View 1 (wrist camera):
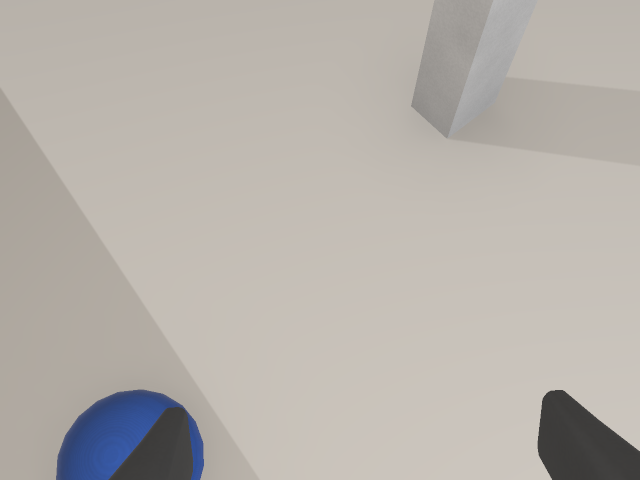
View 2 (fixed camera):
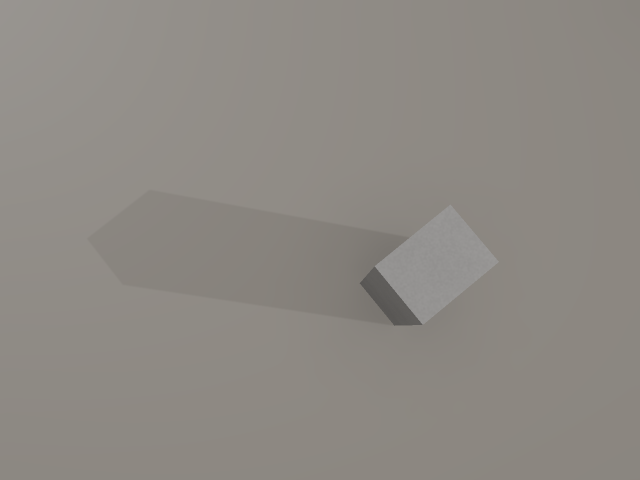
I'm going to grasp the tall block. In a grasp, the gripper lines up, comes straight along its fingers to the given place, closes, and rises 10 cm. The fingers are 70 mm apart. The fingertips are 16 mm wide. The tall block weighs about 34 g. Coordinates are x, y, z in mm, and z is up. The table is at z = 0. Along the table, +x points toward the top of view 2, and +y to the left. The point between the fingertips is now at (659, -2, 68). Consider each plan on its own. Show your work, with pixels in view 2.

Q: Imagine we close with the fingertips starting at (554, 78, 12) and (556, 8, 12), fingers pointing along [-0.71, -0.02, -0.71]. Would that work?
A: Open fingertips: (310, 206) and (507, 200)
Their height above the table: 12 mm
Way in: clear.
Between the pads: nothing. They close 8 mm short of it.
Answer: No

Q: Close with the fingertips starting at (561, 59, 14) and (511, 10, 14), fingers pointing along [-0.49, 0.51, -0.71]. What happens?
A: Open fingertips: (364, 185) and (507, 328)
Their height above the table: 14 mm
Way in: clear.
The fingers overlap it by 11 mm from their tips.
Width at the pads: 19 mm
Once gripped, the pads press on it head-on.
Weight: about 34 g
Center of mass: (418, 274)
The pads can hold that.
Answer: It's held firmly, and lifts cleanly.
